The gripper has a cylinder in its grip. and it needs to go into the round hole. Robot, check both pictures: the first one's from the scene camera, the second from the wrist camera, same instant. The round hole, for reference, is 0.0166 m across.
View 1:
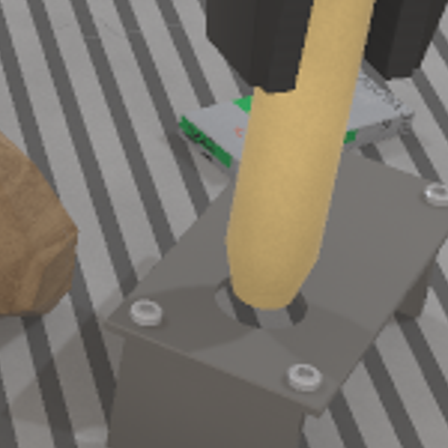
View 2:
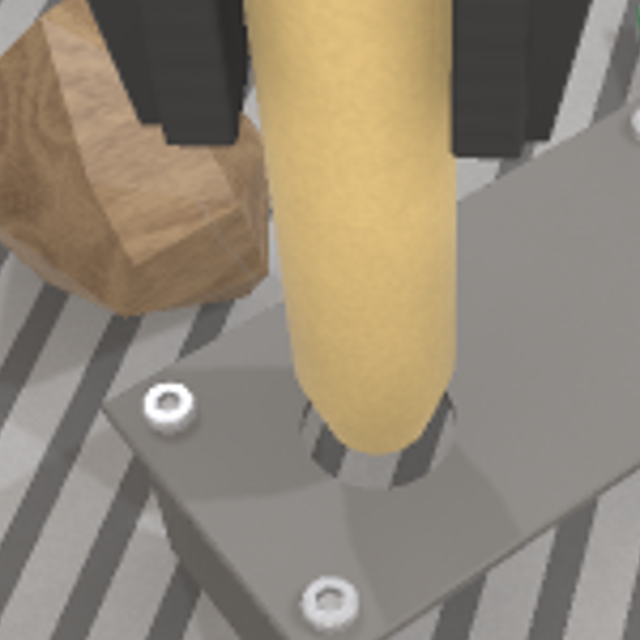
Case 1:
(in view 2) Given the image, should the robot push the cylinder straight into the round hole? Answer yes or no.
Yes. It's lined up and straight, so guide it straight in.
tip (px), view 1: [262, 290]
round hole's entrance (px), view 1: [260, 300]
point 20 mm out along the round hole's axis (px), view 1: [280, 209]
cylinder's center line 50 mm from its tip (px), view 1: [312, 50]
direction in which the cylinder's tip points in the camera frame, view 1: [-0.07, 0.84, 0.55]
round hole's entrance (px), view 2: [379, 423]
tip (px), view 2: [378, 411]
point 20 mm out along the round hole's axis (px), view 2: [372, 306]
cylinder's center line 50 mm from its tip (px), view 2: [354, 54]
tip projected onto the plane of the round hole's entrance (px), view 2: [378, 423]
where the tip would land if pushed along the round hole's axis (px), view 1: [260, 300]
